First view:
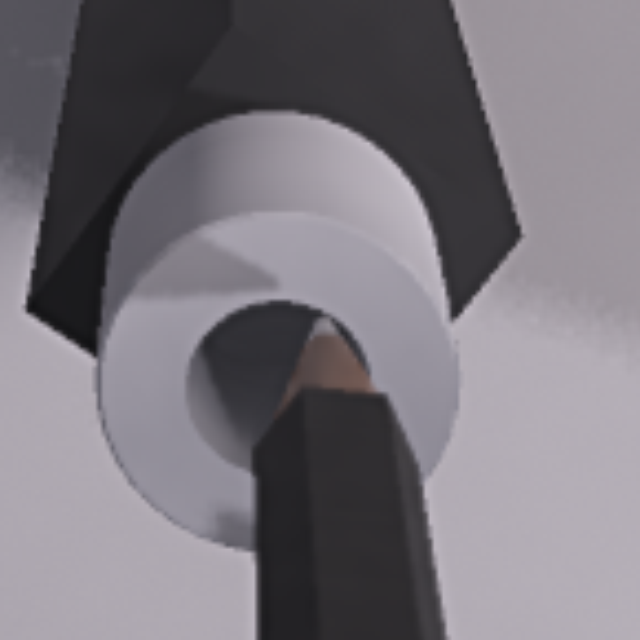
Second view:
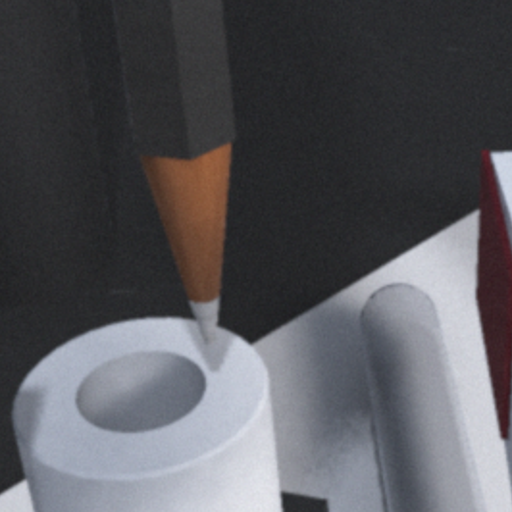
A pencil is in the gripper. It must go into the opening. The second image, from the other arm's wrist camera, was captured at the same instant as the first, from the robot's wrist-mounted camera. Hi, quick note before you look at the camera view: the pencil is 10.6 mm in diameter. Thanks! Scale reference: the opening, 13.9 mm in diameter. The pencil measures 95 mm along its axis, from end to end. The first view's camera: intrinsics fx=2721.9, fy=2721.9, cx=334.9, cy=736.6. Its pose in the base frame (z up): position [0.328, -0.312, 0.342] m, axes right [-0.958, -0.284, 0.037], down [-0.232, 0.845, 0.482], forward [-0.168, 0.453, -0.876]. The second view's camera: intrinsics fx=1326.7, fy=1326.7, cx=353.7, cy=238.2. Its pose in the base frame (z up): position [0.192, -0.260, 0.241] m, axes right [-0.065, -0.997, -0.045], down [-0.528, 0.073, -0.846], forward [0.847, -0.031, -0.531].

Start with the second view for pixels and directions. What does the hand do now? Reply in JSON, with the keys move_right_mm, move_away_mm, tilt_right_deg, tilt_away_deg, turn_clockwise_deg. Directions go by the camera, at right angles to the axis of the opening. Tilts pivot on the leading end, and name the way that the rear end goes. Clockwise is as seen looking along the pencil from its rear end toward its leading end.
{"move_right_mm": -7.8, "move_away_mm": 2.0, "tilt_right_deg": 0, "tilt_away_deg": 0, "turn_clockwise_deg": 0}
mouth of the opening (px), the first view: (278, 389)
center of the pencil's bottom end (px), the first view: (323, 323)
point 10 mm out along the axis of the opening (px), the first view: (281, 441)
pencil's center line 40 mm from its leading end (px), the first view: (346, 564)
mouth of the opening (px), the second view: (141, 390)
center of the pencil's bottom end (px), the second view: (209, 342)
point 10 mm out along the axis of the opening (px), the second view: (128, 313)
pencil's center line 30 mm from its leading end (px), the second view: (176, 78)
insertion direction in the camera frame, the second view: [0.05, 0.85, 0.53]
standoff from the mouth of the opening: 6.2 mm
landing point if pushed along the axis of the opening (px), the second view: (215, 389)
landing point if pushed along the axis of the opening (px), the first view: (320, 294)
